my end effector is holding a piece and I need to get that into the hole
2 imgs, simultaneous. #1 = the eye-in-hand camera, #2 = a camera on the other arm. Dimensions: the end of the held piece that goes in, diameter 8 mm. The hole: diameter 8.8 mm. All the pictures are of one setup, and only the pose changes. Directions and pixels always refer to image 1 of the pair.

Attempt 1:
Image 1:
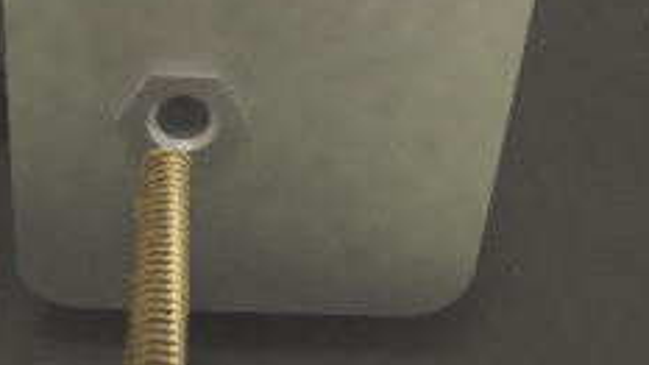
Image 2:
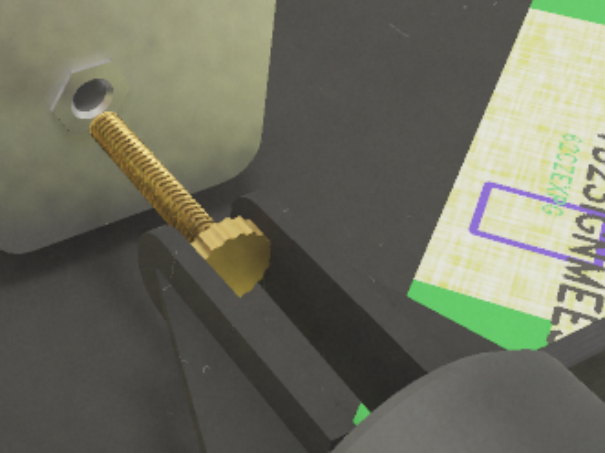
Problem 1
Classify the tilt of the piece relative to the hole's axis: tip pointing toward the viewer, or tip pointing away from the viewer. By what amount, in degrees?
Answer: 0 degrees

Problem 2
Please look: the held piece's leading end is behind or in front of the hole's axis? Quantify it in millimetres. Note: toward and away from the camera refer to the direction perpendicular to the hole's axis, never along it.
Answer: Behind, 0.7 mm

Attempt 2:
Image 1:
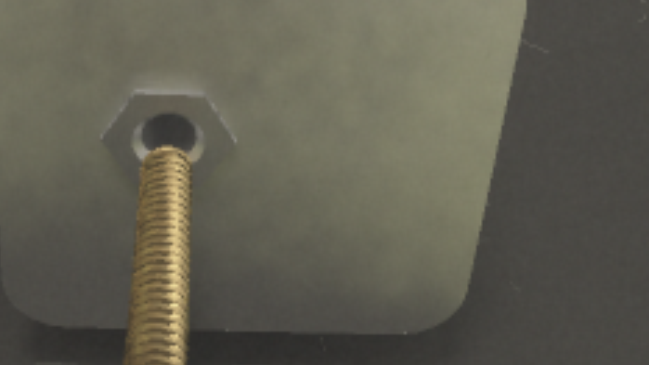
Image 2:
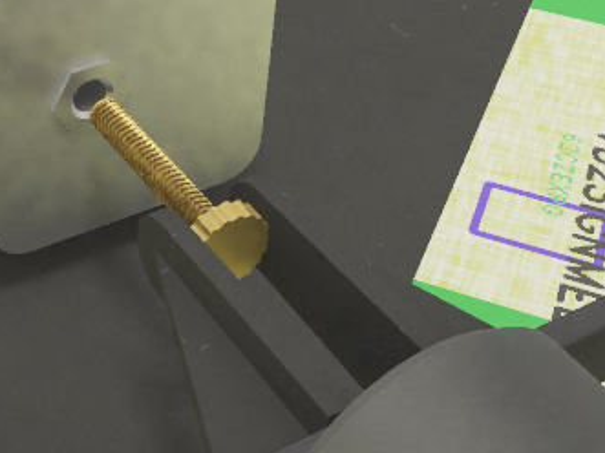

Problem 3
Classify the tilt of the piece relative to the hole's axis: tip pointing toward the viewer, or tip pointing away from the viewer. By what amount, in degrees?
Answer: 0 degrees

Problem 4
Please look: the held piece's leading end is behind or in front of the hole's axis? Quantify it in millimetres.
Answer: 0.0 mm

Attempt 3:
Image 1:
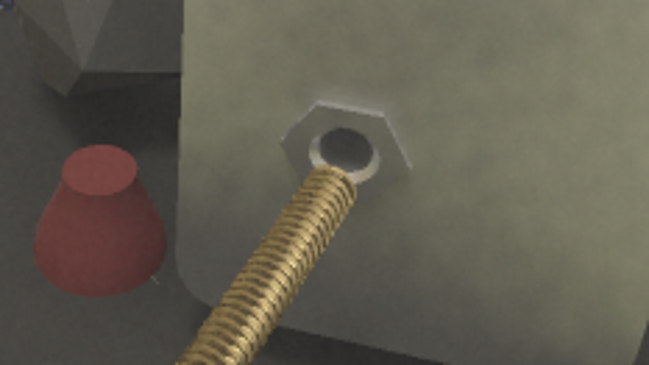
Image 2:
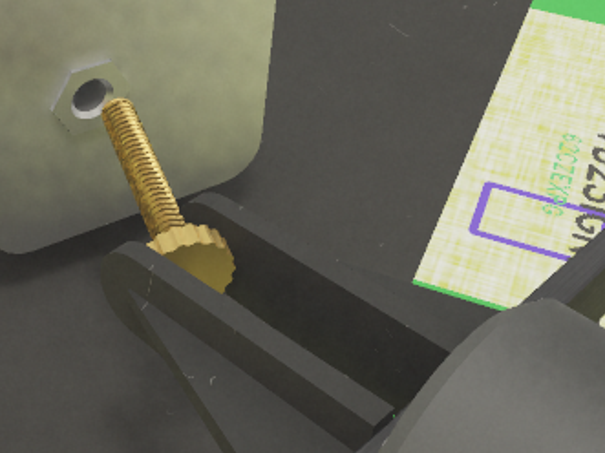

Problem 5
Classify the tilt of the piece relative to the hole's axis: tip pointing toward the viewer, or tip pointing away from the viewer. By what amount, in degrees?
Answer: Toward, 3 degrees

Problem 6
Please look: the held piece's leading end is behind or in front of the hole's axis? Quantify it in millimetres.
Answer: In front, 4.4 mm

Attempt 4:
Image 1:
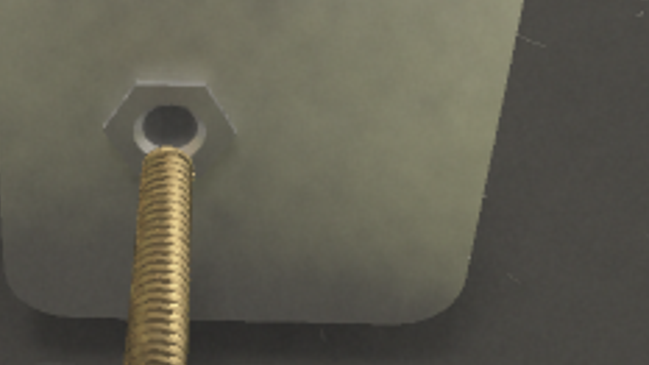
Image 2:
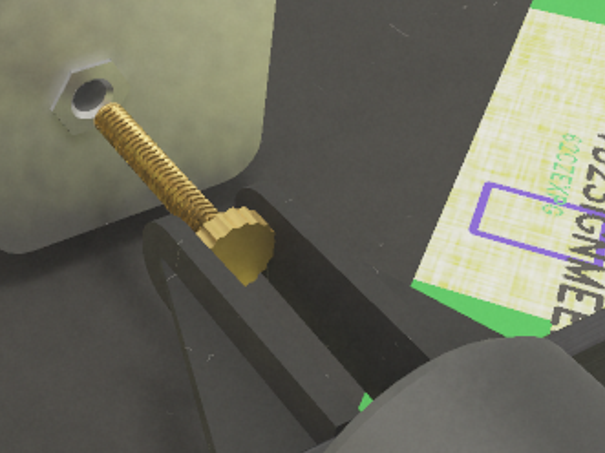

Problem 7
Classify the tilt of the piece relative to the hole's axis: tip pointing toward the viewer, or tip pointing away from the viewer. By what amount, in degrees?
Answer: 0 degrees

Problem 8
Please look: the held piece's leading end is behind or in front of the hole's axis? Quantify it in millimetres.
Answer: 0.0 mm

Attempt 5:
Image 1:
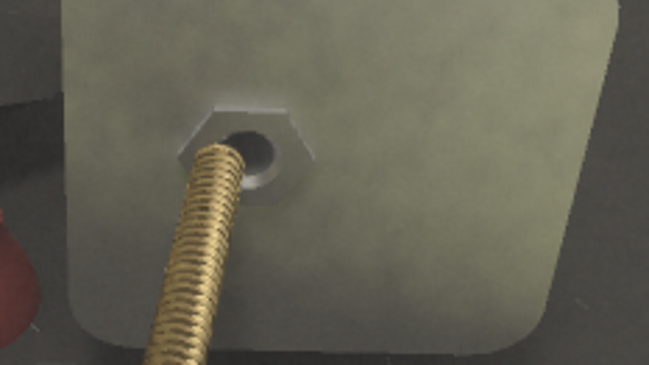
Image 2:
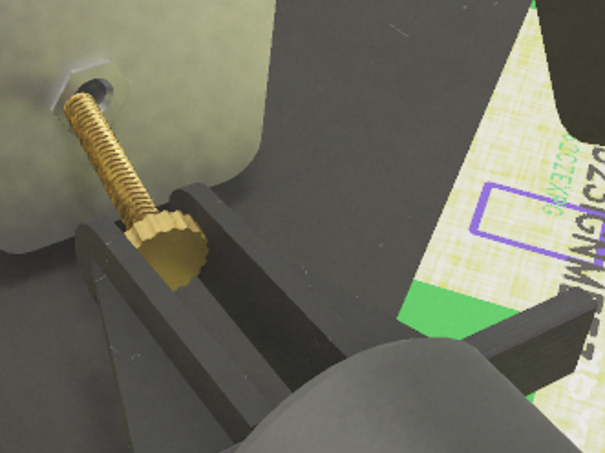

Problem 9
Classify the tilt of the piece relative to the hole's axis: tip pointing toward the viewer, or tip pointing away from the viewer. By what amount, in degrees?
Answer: Toward, 1 degree

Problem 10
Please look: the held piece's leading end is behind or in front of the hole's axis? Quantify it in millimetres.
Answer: In front, 0.2 mm
